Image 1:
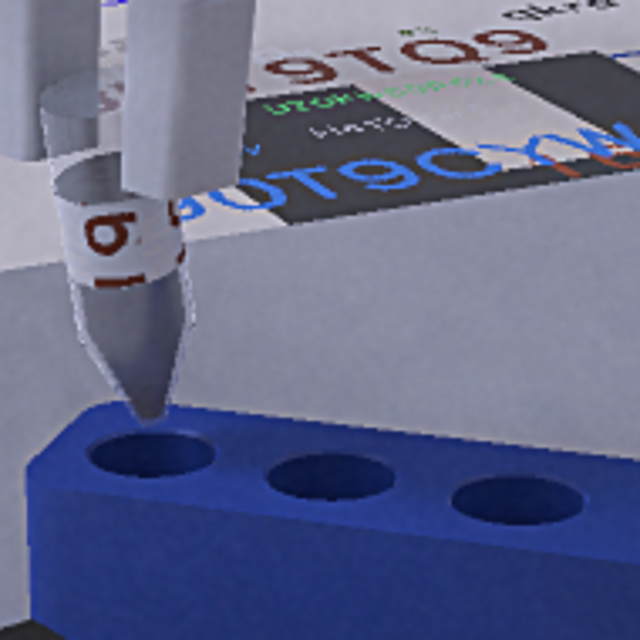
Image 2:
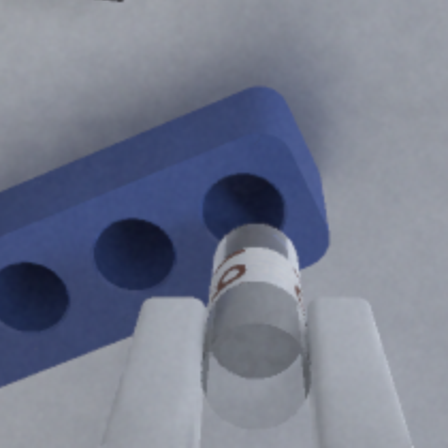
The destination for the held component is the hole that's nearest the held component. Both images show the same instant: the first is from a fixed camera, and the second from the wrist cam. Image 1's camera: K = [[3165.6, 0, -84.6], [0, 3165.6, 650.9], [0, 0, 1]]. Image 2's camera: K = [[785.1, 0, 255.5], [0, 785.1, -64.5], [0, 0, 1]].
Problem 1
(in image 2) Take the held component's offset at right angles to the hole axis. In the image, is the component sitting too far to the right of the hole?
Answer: Yes

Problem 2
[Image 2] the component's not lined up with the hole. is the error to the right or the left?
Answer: to the right

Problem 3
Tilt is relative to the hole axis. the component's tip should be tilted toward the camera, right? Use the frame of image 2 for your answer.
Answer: yes

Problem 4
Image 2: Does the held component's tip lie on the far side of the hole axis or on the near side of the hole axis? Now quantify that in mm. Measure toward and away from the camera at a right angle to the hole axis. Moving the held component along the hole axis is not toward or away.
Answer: Far side, 2.3 mm

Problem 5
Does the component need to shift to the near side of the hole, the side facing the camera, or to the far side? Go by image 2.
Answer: near

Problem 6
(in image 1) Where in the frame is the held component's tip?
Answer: (151, 418)

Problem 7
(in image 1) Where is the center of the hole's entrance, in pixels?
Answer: (152, 451)

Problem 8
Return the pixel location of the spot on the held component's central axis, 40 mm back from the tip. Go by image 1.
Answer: (105, 131)

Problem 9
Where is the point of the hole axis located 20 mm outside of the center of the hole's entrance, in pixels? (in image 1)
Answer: (150, 302)

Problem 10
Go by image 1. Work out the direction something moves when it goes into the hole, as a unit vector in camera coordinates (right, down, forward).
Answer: [0.05, 0.90, 0.44]

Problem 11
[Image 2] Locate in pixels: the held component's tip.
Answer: (255, 233)

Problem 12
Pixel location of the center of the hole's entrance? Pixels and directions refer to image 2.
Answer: (243, 212)

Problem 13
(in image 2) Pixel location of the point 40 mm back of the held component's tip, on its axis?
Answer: (256, 354)

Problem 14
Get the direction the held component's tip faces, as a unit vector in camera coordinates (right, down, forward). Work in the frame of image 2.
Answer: [0.00, -0.04, 1.00]

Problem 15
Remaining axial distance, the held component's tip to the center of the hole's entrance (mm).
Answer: 3.1 mm

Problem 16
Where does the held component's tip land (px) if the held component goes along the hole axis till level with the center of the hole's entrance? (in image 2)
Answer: (255, 223)

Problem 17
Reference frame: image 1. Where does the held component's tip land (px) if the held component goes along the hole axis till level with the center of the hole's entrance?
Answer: (152, 441)

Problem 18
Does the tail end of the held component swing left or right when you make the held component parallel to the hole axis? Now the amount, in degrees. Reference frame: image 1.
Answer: Right, 7°
